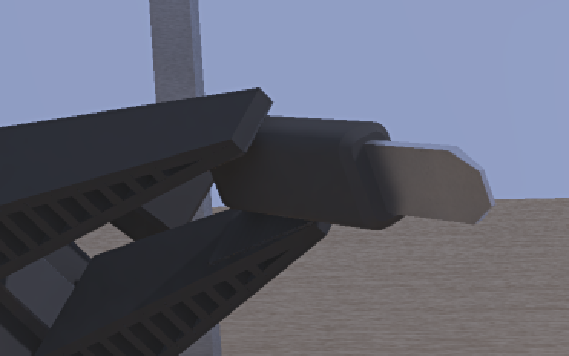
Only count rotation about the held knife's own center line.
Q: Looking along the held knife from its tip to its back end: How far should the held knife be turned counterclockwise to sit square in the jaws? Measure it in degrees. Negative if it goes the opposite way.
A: +24.5
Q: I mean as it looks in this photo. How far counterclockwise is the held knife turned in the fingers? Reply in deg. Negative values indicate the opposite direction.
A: -24.5
